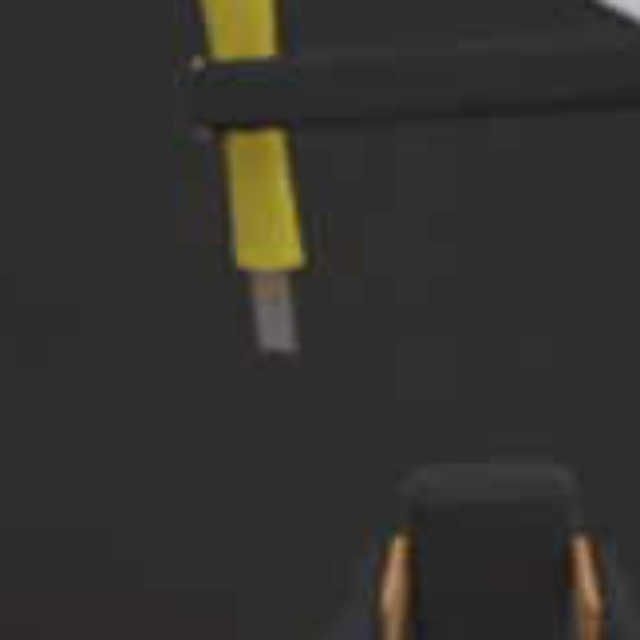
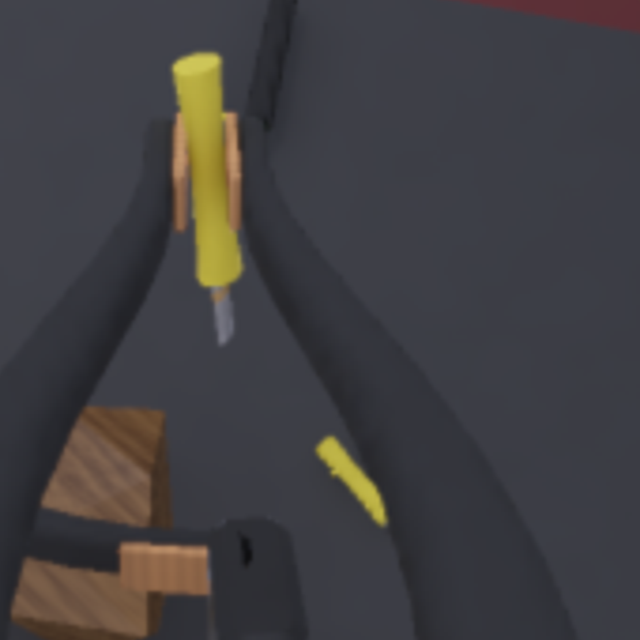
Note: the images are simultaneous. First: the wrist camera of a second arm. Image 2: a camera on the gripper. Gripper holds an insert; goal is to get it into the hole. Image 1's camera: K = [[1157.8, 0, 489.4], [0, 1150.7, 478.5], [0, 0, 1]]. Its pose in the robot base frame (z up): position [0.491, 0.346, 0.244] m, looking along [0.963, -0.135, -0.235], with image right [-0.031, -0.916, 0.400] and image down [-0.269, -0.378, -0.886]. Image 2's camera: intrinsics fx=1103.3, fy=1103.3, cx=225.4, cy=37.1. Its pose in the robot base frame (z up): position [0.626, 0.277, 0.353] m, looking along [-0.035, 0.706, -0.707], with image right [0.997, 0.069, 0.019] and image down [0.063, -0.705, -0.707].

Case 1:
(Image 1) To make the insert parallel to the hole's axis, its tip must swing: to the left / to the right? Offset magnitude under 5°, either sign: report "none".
none
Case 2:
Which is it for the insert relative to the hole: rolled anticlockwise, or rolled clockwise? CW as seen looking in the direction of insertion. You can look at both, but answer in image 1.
Clockwise
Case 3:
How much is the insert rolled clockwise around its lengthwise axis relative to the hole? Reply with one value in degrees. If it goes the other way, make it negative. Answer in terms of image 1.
28
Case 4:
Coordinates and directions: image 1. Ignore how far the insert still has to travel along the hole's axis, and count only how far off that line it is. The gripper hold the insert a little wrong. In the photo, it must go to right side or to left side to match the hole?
Right side
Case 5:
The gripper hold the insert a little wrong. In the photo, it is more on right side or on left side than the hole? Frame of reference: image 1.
Left side
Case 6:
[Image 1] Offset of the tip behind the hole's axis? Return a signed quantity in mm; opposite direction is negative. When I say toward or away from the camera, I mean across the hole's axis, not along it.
-1.9
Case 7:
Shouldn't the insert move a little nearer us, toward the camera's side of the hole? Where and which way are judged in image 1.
No
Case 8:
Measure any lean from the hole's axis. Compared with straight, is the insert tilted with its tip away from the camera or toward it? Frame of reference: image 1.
It's tilted with its tip away from the camera.
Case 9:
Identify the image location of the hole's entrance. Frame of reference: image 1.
(461, 475)
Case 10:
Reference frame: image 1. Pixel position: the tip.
(279, 349)
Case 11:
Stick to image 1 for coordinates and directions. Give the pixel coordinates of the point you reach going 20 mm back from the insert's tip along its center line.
(258, 173)
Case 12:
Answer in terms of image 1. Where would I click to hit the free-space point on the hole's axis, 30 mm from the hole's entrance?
(459, 228)
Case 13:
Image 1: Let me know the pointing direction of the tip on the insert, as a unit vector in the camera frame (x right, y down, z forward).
[0.04, 0.91, 0.41]
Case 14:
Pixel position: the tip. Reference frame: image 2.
(227, 336)
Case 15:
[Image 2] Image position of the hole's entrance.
(246, 549)
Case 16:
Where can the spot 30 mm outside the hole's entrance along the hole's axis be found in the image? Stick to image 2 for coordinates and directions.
(247, 352)
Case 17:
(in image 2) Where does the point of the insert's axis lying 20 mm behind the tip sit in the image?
(213, 207)
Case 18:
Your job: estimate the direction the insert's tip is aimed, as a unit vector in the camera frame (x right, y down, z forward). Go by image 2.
[0.10, 0.94, 0.31]
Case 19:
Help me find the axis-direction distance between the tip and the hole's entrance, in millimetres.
16.7
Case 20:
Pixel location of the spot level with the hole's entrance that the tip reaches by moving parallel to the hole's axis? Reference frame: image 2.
(228, 433)
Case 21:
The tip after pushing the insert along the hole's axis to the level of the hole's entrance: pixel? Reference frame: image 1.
(287, 485)
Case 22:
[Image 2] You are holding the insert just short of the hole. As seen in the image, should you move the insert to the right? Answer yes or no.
Yes
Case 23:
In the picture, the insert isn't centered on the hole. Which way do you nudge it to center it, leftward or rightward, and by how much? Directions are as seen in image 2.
Rightward, 2.4 mm
